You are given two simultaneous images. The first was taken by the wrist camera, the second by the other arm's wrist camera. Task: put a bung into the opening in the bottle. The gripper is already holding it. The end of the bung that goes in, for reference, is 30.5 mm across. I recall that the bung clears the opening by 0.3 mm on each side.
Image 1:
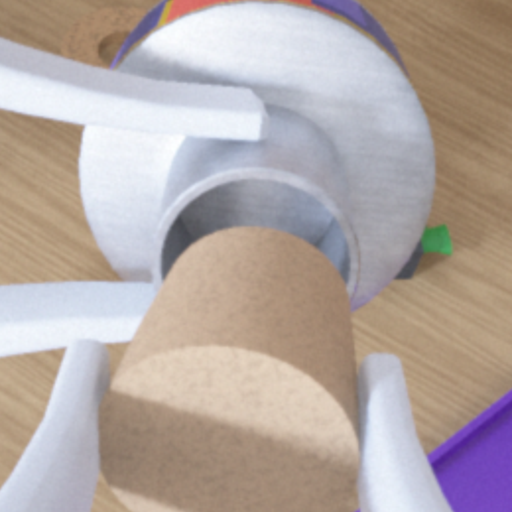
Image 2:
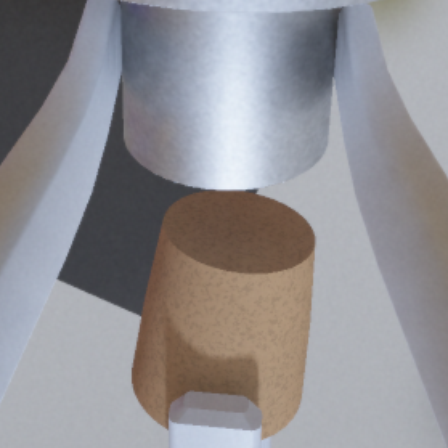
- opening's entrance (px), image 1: (255, 268)
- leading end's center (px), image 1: (256, 309)
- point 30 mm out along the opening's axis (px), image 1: (253, 364)
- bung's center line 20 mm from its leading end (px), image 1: (238, 393)
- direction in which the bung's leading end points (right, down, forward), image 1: [0.14, -0.57, 0.81]
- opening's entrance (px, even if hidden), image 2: (226, 133)
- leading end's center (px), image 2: (239, 228)
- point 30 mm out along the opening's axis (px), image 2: (221, 275)
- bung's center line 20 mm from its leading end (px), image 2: (225, 323)
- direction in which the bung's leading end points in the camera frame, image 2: [0.13, -0.95, -0.28]
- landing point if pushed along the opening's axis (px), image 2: (243, 133)
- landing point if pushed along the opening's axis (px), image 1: (257, 252)

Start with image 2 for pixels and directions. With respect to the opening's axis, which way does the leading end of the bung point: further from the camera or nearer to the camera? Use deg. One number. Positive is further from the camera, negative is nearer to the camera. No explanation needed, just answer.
6

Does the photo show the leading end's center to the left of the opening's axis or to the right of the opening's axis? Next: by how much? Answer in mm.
2.9 mm right

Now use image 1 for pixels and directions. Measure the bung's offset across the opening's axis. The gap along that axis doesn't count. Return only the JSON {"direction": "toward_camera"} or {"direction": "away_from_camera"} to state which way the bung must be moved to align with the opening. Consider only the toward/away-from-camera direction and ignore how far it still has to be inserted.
{"direction": "away_from_camera"}

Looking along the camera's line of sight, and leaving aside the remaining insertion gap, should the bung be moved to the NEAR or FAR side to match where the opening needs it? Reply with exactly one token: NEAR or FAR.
FAR

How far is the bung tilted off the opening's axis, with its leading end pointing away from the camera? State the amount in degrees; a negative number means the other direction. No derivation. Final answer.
-5
